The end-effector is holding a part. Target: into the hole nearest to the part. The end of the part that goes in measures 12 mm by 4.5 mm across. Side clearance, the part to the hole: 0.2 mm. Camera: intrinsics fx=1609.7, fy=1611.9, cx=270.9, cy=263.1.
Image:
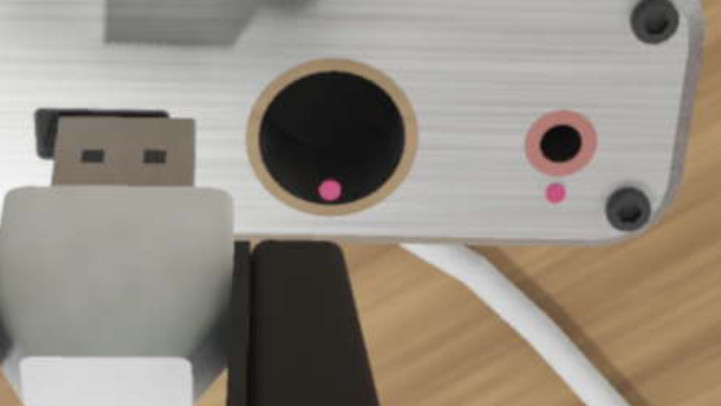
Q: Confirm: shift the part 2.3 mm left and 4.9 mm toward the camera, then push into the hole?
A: Not yet. That move goes the wrong way. Swing the part's rear end 4° left and 13° toward the camera, pivoting on its tip. Shift the part 2.3 mm left and 4.9 mm away from the camera. Then guide it straight in.
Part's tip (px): (128, 136)
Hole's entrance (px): (102, 135)
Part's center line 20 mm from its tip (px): (115, 291)
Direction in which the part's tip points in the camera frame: [-0.01, -0.68, 0.73]
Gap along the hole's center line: 9.5 mm
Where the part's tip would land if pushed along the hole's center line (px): (136, 93)
